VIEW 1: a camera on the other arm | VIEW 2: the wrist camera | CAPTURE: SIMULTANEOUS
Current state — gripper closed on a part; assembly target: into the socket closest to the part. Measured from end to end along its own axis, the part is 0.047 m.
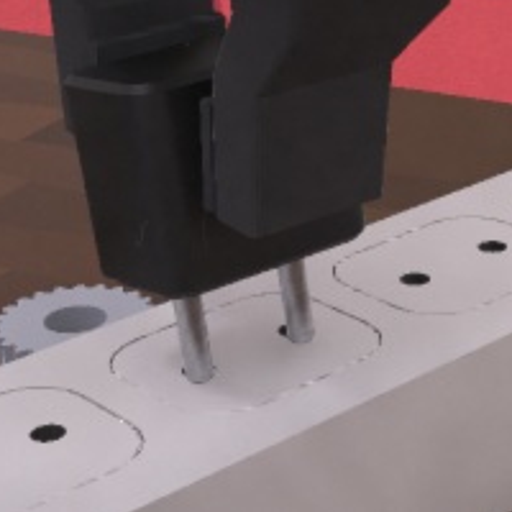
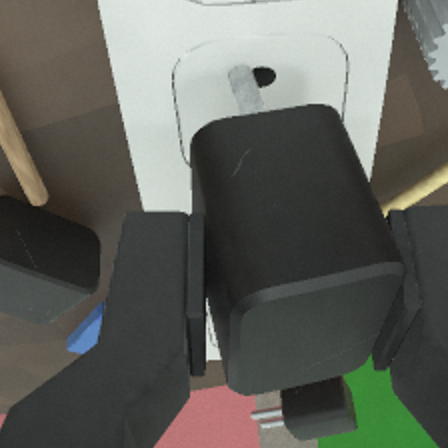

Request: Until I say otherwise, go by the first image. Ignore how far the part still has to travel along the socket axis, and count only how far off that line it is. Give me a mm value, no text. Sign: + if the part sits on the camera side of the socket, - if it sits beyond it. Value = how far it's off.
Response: 5.0

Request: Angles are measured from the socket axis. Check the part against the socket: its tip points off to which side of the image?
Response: Right

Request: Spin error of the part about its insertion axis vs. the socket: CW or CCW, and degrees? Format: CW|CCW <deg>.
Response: CW 3

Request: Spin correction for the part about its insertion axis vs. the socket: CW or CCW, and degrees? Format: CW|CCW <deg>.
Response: CCW 3

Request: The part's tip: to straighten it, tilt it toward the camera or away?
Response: Away, by 7°.

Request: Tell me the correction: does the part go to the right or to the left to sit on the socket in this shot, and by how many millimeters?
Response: To the left, 0.7 millimeters

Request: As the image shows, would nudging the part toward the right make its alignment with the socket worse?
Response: Yes
